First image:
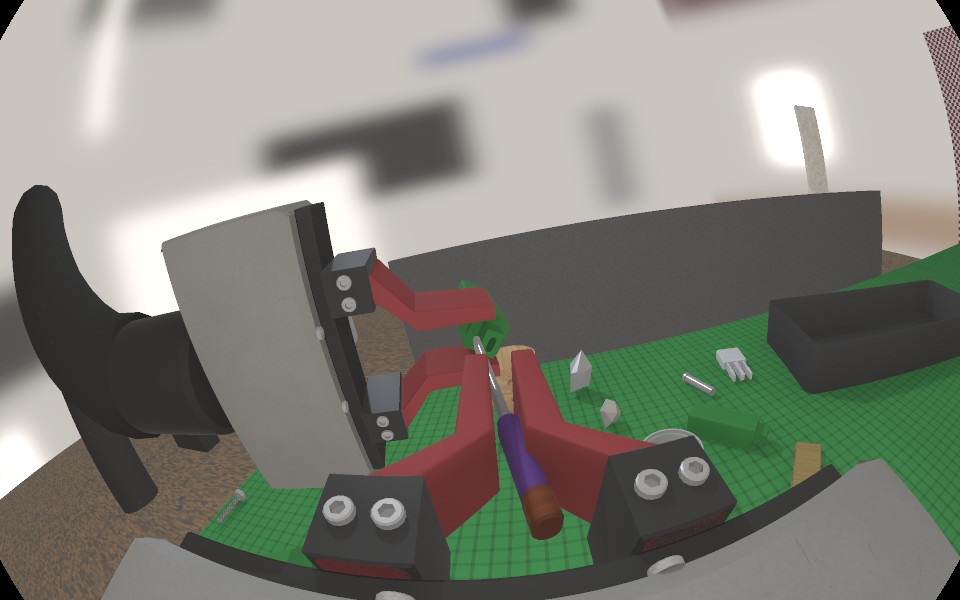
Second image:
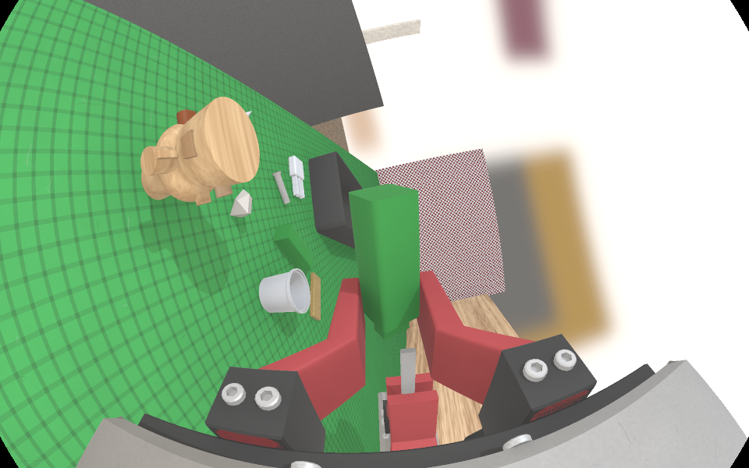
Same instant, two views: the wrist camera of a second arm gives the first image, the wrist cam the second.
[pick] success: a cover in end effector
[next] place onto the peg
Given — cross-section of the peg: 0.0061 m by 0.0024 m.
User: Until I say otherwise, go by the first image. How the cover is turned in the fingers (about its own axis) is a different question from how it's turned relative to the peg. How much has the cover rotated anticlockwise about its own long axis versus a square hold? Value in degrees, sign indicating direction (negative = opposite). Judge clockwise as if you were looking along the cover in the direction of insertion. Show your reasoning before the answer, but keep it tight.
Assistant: Across its leading end, its midline runs from (484, 356) to (496, 332)
Square in the fingers, that would run from (491, 357) to (489, 331)
So it's rolled about 29° anticlockwise
Final answer: 29
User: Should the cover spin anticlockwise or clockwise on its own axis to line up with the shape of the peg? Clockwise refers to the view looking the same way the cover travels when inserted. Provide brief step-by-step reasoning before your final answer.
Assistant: Across its leading end, its midline runs from (484, 356) to (496, 332)
Matched to the peg, that would run from (491, 357) to (489, 331)
So it's rolled about 29° anticlockwise
Final answer: Clockwise
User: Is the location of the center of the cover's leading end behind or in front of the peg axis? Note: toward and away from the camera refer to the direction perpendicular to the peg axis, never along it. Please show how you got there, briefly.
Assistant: The first image: leading end at (490, 344), peg at (476, 343)
The second image: leading end at (391, 329), peg at (408, 350)
Let g be the gap along the axis, d the offset away from the first image's camera, and s the offset to the right in the first image
s ≈ 4.6 mm
In the first image it looks -2.4 mm out along the axis: 0.5 g - 0.87 d + 0.03 s = -2.4
In the second image it looks 8.4 mm out along the axis: 0.68 g + 0.1 d + 0.73 s = 8.4
Solving: g = 6.4 mm, d = 6.6 mm
Final answer: Behind
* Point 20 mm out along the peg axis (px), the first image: (468, 320)
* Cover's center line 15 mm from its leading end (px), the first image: (483, 328)
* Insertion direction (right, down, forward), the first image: [0.18, 0.35, -0.92]
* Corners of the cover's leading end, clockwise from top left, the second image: (374, 329), (398, 318), (410, 328), (384, 341)
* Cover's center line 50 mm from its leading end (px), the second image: (383, 200)
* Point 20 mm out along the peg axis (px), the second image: (407, 310)
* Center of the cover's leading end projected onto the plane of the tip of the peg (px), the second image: (392, 340)
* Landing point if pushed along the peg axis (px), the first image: (494, 353)
